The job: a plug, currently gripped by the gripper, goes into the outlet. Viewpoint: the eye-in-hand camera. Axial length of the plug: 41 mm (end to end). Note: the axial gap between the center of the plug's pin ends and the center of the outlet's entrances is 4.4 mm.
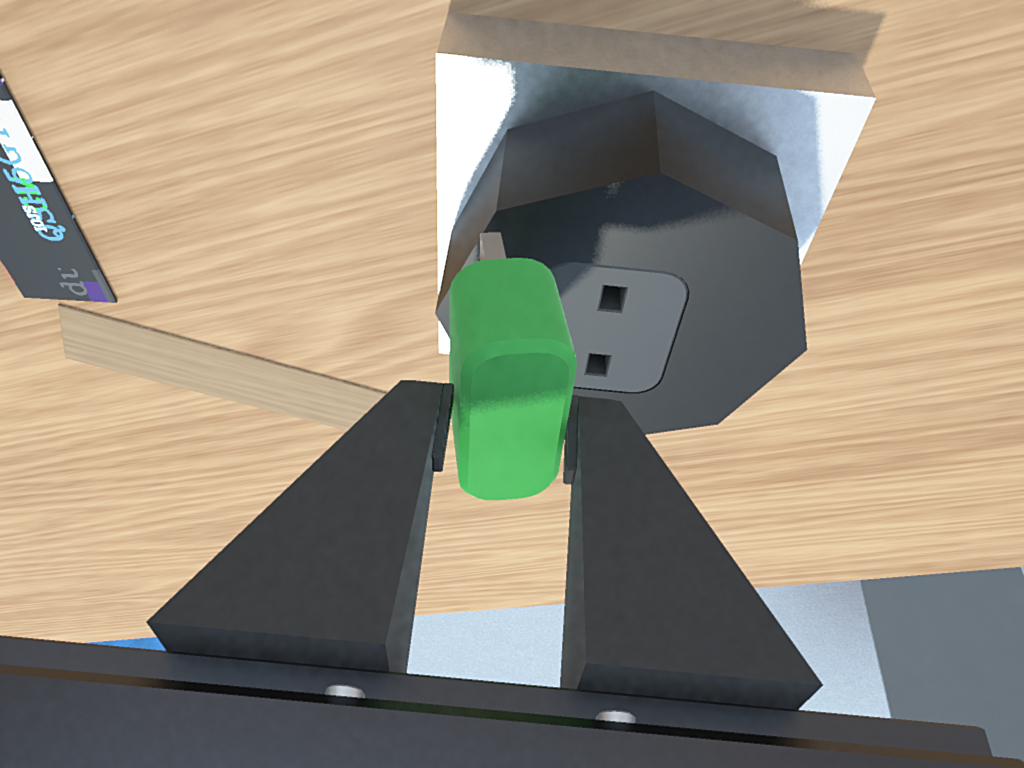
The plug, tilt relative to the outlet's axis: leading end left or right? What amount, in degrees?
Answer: left, 12°
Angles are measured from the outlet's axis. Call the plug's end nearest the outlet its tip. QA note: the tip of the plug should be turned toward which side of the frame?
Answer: Right
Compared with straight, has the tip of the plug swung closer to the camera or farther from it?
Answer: farther
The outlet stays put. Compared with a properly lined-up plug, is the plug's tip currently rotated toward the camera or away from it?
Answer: The tip is rotated 2° away from the camera.
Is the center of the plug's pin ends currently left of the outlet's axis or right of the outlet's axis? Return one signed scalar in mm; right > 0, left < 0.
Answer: -26.6
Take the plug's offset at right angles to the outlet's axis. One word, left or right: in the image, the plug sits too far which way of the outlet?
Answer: left
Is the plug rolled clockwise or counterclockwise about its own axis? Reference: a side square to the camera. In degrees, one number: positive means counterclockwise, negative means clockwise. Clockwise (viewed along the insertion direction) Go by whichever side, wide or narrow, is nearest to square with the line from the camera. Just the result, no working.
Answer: -10
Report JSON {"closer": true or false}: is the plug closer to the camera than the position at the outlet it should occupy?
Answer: {"closer": true}
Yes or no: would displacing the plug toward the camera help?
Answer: No
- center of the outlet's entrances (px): (604, 333)
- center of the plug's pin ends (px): (487, 285)
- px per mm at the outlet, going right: 4.3
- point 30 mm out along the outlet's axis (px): (605, 437)
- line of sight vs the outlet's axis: 46°
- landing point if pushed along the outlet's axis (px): (489, 272)
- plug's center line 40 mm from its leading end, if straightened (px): (466, 436)
